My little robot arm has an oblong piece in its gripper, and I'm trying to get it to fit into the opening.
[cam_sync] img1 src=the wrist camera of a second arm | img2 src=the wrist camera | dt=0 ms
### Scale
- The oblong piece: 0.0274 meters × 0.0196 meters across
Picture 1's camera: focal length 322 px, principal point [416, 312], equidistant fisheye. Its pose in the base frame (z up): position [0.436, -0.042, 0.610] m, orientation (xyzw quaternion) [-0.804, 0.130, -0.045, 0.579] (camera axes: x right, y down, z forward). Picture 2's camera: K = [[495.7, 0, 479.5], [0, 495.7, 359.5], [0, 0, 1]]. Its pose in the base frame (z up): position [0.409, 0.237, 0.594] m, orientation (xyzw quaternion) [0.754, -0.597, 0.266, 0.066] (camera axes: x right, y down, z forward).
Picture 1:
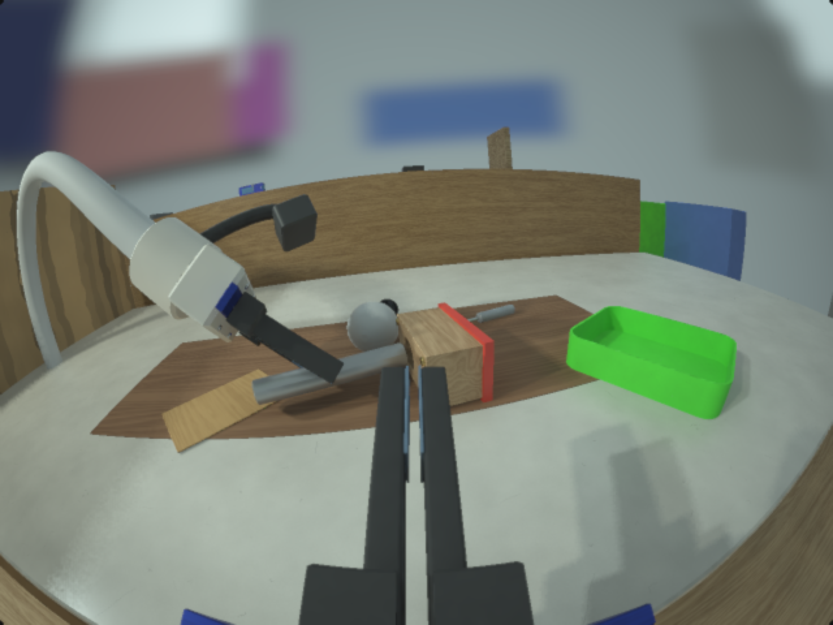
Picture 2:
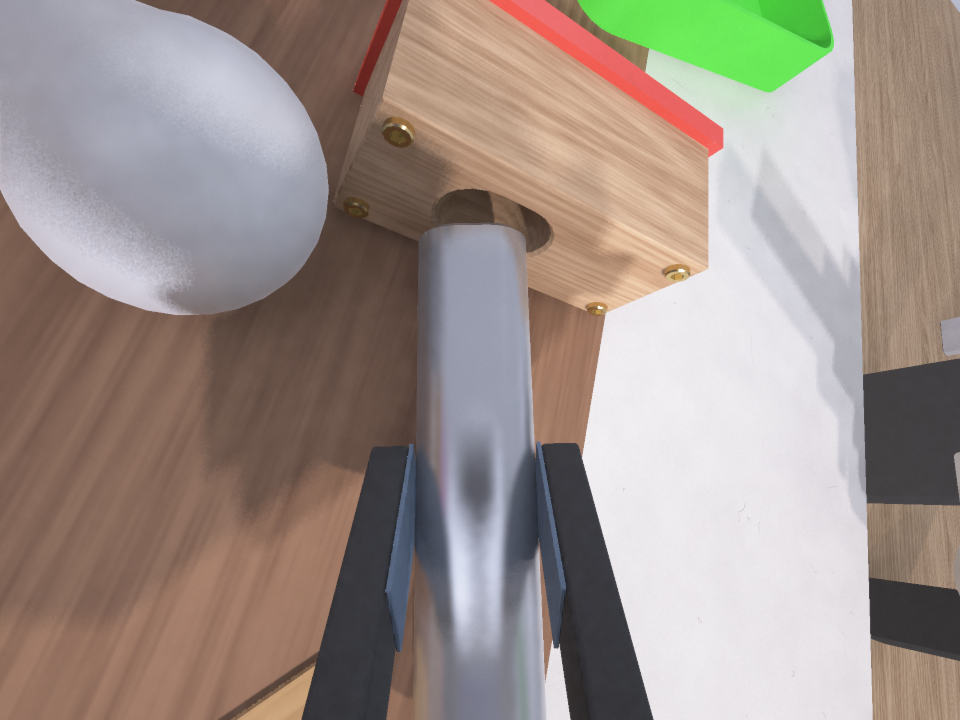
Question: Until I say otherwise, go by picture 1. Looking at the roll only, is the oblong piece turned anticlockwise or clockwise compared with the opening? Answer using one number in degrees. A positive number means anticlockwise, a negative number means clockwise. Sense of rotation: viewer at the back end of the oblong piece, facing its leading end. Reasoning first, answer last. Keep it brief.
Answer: Across its leading end, its midline runs from [399, 344] to [405, 364]
Matched to the opening, that would run from [401, 345] to [403, 363]
So it's rolled about 29° anticlockwise
Final answer: 29
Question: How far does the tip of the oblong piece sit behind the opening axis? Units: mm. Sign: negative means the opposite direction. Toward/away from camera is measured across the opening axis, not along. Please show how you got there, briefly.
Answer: Picture 1: leading end at [402, 354], opening at [408, 353]
Picture 2: leading end at [472, 239], opening at [492, 227]
Let g be the gap along the axis, d the offset away from picture 1's camera, and s the offset downward in picture 1
s ≈ -0.2 mm
In picture 1 it looks 5.4 mm out along the axis: 0.98 g + 0.18 d = 5.4
In picture 2 it looks -4.7 mm across the axis (right is positive): -1.0 d + 0.03 s = -4.7
Solving: g = 4.6 mm, d = 4.7 mm
Final answer: 4.7
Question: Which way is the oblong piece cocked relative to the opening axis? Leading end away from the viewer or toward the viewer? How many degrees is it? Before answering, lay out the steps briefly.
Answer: If it were straight, the oblong piece would be seen about 81° from end-on
It's seen about 71° from end-on
Its back end leans 81 - 71 = 10° toward the viewer, so its leading end points away from the viewer
Final answer: 10° away
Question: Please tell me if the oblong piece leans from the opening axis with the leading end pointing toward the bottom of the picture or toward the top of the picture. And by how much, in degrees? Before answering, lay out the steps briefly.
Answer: Leading end at [402, 354]
50 mm back along its center line: [344, 370]
If it were straight, that would be at [342, 365]
The difference has a component of 5.3 px toward the bottom of the picture
At about 1.25 px/mm, that's 5.3 / 1.25 = 4.2 mm
Its back end leans asin(4.2 / 50) = 5° that way, so its leading end points toward the top of the picture
Final answer: 5° up
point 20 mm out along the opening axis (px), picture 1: [384, 357]
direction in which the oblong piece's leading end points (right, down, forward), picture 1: [0.90, -0.21, 0.39]
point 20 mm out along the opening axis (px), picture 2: [481, 296]
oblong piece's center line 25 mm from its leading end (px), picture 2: [473, 333]
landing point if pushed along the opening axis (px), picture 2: [474, 224]
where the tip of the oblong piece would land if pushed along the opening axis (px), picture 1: [407, 353]
